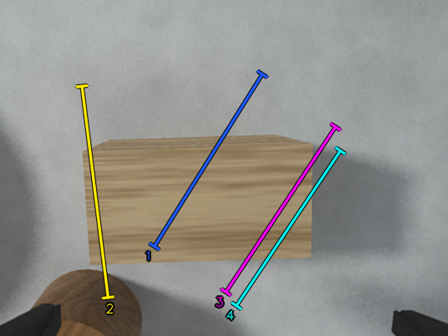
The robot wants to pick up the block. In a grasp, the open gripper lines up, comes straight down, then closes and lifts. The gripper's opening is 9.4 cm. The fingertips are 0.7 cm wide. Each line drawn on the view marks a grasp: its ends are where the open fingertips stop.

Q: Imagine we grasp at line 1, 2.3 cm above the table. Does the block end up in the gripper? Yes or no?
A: Yes
